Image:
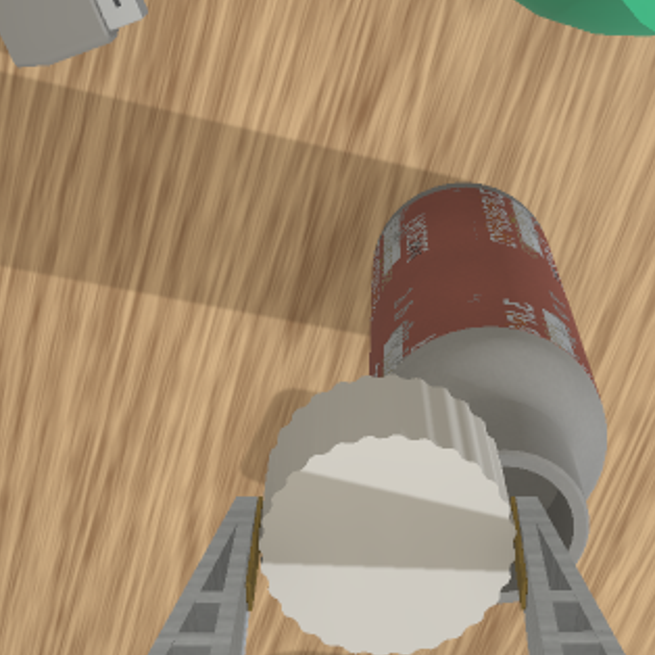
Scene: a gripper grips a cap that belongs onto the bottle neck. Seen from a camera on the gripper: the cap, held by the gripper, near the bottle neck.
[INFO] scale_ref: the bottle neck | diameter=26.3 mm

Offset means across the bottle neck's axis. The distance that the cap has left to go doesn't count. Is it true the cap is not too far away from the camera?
Yes
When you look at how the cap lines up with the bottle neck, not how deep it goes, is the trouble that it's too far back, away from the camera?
No
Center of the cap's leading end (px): (384, 481)
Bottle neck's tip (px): (500, 531)
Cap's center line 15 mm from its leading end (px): (387, 536)
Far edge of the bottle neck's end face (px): (504, 602)
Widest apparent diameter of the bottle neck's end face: 172 px
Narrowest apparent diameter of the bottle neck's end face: 146 px
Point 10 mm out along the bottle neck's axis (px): (506, 568)
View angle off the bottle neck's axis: 32°
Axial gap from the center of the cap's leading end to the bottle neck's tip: 3 mm
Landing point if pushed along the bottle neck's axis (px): (384, 470)
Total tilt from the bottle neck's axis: 2°
